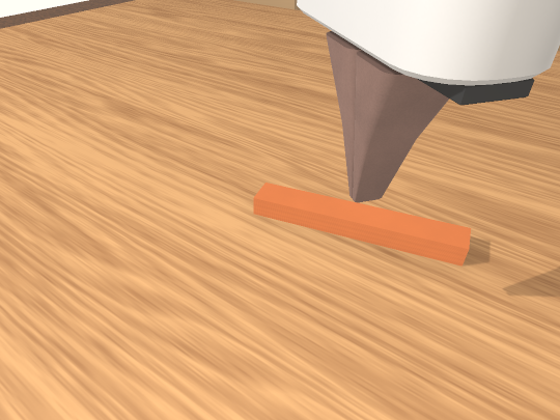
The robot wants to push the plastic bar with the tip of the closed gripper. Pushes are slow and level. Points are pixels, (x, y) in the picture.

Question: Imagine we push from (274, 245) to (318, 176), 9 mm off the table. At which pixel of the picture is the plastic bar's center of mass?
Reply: (355, 220)

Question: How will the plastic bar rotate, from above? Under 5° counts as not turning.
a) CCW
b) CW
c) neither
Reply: b
